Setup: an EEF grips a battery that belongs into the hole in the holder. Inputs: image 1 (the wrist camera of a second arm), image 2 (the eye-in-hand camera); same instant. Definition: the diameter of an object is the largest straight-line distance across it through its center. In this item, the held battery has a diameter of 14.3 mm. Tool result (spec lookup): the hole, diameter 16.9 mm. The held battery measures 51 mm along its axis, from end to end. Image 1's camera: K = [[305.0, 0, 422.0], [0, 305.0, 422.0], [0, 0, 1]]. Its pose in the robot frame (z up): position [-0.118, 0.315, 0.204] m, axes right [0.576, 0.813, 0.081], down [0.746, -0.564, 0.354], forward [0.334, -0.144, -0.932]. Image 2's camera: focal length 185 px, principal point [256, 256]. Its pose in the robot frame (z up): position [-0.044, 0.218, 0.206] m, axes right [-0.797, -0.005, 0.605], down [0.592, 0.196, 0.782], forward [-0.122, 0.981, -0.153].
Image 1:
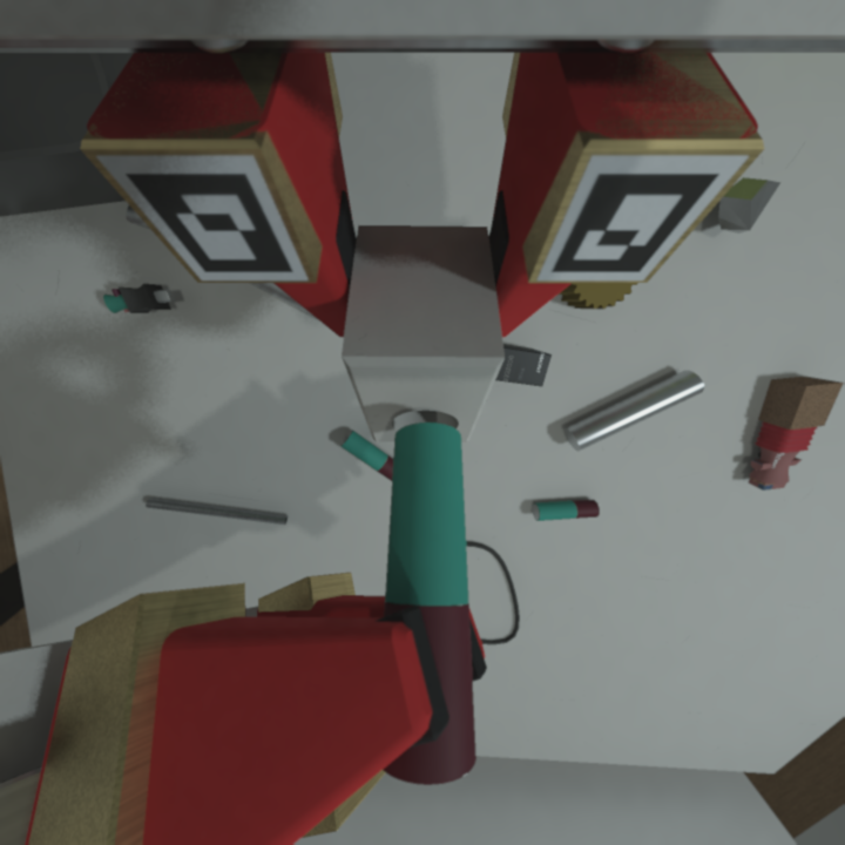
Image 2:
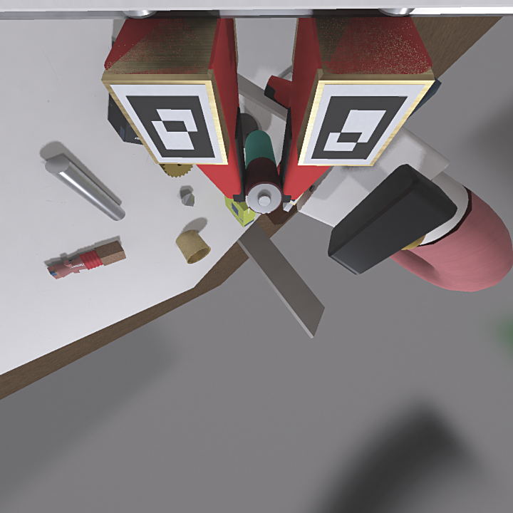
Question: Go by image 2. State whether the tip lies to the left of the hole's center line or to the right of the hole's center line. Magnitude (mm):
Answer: 8.6 mm right

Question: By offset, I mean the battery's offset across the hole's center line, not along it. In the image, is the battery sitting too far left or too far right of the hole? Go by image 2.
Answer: Right

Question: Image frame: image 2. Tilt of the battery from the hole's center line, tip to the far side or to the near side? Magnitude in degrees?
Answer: 0.0°

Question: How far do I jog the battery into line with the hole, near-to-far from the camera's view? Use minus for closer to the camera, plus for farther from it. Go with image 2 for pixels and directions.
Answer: -3.4 mm

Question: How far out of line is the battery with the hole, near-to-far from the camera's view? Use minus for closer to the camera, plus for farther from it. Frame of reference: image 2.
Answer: +3.4 mm

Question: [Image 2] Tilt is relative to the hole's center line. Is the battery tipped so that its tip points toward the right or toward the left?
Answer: Its tip points toward the left.
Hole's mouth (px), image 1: [425, 425]
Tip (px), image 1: [428, 435]
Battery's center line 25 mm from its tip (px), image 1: [427, 563]
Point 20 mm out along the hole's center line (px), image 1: [425, 506]
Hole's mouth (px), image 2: [243, 131]
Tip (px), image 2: [258, 144]
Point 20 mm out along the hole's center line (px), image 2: [241, 146]
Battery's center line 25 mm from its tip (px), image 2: [260, 167]
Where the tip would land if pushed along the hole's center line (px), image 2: [258, 140]
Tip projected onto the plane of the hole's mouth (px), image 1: [427, 408]

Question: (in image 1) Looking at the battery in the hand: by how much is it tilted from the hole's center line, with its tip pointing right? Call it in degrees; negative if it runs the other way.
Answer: 0.9

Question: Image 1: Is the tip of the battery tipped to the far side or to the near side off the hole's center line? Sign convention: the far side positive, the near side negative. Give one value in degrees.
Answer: 2.6

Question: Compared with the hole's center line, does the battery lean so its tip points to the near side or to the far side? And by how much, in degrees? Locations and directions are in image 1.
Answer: 2.6° to the far side
